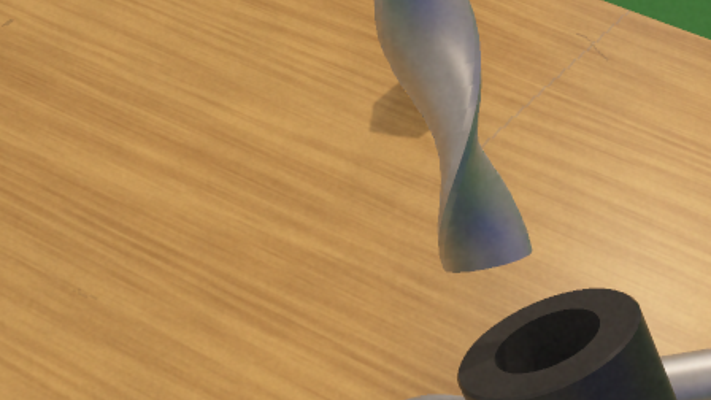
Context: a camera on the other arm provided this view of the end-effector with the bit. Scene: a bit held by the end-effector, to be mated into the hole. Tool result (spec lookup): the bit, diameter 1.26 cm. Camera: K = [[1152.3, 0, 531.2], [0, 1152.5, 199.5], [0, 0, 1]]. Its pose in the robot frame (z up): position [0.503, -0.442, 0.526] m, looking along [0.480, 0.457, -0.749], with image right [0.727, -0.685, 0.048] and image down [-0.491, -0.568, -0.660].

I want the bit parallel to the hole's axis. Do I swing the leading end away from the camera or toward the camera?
toward
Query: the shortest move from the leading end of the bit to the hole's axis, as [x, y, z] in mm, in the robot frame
[-0.1, -5.3, 3.9]
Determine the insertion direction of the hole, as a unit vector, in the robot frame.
[0.00, -0.59, -0.80]
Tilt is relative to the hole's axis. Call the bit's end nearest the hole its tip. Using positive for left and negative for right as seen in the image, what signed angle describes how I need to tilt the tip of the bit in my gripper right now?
-8.6°
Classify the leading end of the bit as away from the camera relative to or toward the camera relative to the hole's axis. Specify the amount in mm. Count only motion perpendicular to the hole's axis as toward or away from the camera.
5.9 mm away
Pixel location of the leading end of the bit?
(487, 260)
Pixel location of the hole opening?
(546, 340)
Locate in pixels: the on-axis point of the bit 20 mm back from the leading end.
(452, 124)
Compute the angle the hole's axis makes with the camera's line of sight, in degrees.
64.0
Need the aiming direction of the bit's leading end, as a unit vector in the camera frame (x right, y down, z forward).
[0.22, 0.91, 0.36]
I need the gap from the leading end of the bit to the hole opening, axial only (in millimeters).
11.8
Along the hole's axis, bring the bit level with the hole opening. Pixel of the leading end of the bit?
(519, 331)
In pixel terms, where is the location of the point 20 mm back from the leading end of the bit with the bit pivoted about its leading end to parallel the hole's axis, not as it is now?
(430, 130)
